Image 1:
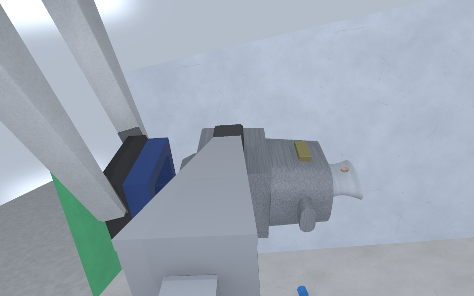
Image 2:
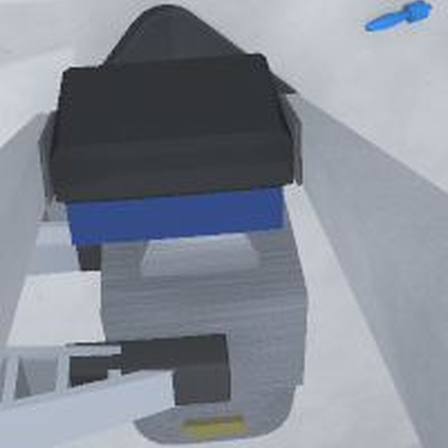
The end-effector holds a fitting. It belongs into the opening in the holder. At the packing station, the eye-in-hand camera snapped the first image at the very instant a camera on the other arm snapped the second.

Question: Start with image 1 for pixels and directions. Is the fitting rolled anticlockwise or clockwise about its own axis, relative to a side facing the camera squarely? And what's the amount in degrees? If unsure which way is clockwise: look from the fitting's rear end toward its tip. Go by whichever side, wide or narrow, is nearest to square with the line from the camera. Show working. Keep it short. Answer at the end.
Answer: Across its tip, its midline runs from [179, 169] to [182, 190]
Square to the camera, that would run from [181, 167] to [180, 193]
So it's rolled about 35° anticlockwise
Answer: anticlockwise, 35°
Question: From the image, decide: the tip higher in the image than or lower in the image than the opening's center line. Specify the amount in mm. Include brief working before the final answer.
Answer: Tip at [181, 180], opening at [165, 185]
Gap along the axis ≈ 7.1 mm
Pushed straight in, it lands at [167, 181]
Its miss has a component of 4.8 px toward the top of the picture
Scale that way ≈ 1.97 px/mm
Offset = 4.8 / 1.97 = 2.4 mm
Answer: higher, 2.4 mm
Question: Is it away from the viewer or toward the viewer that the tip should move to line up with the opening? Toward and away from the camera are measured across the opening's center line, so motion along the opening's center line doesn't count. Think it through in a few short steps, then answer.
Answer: Image 1: tip at [181, 180], opening at [165, 185]
Image 2: tip at [195, 215], opening at [174, 191]
Let g be the gap along the axis, d the offset away from image 1's camera, and s the offset downward in image 1
s ≈ -2.4 mm
In image 1 it looks 7.8 mm out along the axis: 0.96 g + 0.28 d = 7.8
In image 2 it looks 4.3 mm across the axis (right is positive): 0.82 d - 0.57 s = 4.3
Solving: g = 7.1 mm, d = 3.6 mm
Answer: toward
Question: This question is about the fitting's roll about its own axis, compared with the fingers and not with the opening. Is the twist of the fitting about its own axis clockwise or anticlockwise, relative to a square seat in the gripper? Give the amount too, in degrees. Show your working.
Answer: Across its tip, its midline runs from [179, 169] to [182, 190]
Square in the fingers, that would run from [179, 169] to [182, 190]
So it's rolled about 0°
Answer: 0°
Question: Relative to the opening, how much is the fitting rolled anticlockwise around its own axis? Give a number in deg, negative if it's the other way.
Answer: 0
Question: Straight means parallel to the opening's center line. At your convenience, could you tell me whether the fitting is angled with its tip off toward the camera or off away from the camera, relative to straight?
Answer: Toward
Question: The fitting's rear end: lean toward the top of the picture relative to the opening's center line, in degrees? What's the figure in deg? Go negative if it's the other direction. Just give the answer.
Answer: -2
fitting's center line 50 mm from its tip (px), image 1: [278, 179]
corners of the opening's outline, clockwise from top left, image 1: [168, 154], [174, 184], [162, 220], [154, 187]
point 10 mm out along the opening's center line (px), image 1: [185, 184]
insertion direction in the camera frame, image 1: [-1.00, 0.06, 0.06]
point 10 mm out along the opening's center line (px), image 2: [176, 226]
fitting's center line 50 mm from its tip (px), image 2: [207, 353]
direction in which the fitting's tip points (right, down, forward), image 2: [-0.09, -0.86, -0.51]
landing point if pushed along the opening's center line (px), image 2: [193, 189]
